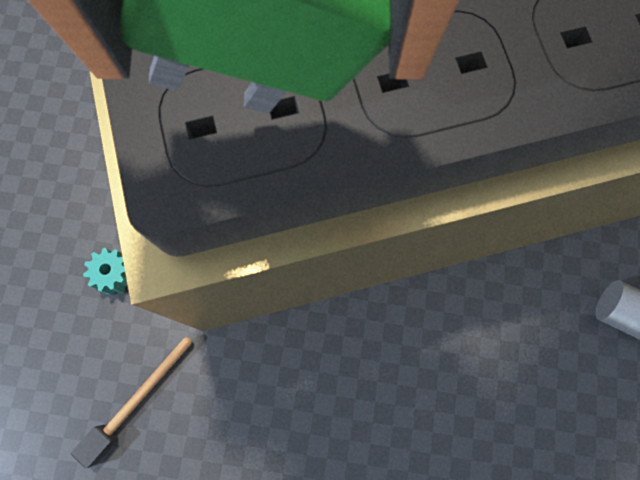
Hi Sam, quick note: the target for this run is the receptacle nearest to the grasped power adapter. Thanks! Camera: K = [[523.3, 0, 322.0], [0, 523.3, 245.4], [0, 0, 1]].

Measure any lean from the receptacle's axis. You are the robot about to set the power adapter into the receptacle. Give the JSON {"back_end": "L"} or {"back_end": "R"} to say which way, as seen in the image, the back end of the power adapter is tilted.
{"back_end": "R"}
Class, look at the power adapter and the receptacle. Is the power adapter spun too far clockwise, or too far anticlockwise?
clockwise
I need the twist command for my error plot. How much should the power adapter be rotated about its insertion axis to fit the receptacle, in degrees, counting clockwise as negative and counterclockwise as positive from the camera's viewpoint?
15°
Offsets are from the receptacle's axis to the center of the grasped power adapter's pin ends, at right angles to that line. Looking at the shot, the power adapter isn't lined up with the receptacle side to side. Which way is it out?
Left
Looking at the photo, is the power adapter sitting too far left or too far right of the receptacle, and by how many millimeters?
Too far left, 5.1 mm
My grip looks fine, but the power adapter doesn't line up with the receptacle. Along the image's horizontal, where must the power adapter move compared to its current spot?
To the right of it.
